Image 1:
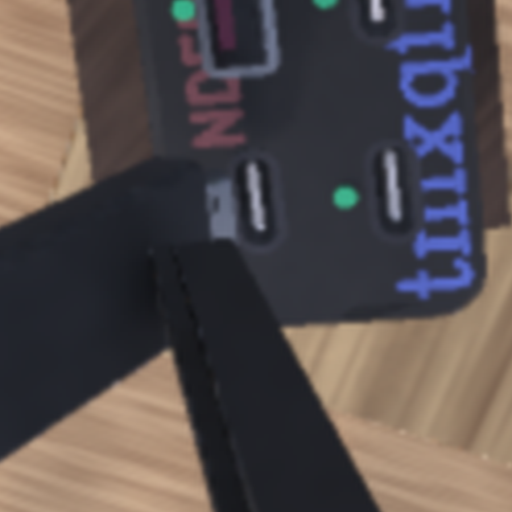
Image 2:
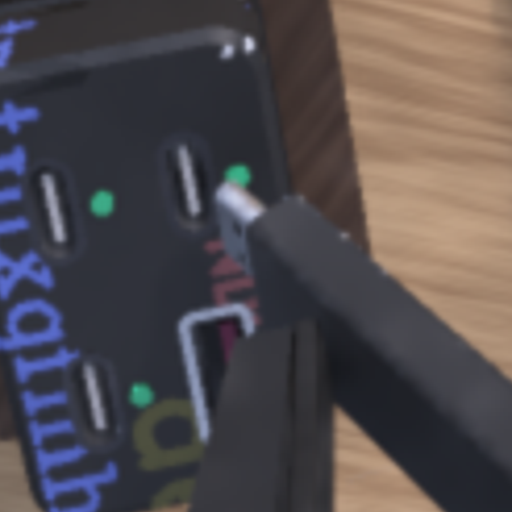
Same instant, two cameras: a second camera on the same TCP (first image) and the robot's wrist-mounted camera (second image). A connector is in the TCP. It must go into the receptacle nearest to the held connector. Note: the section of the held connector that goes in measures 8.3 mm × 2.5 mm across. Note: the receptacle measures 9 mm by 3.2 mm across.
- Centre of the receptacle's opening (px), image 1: [256, 201]

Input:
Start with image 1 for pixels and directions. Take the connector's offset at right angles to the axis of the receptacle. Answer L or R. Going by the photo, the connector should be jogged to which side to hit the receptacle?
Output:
R

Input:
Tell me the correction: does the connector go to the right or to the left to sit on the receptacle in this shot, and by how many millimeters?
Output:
To the right, 3 millimeters
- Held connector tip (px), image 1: [223, 214]

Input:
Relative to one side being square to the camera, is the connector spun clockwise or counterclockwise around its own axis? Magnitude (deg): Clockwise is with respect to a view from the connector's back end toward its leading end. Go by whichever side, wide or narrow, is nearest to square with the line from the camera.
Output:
29° clockwise
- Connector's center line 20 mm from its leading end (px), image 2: [378, 355]
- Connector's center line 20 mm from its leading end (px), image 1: [103, 281]
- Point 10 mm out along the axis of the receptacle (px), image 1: [268, 264]
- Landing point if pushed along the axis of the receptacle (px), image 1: [219, 190]
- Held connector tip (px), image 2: [229, 215]
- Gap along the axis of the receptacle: 4 mm
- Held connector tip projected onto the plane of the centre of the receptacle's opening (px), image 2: [227, 192]

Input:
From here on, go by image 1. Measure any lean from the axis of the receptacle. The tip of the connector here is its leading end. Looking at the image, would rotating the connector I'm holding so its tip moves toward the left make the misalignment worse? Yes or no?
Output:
No

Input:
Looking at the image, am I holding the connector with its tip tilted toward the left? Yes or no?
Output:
No

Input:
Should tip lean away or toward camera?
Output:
toward

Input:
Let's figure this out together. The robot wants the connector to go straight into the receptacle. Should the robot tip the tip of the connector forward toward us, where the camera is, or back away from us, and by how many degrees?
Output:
Forward toward us, 18 degrees.
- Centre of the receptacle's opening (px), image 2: [189, 185]

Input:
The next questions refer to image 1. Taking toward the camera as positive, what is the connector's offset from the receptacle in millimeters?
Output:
2 mm

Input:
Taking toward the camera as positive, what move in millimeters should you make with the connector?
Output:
-2 mm
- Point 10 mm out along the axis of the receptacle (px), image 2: [192, 244]
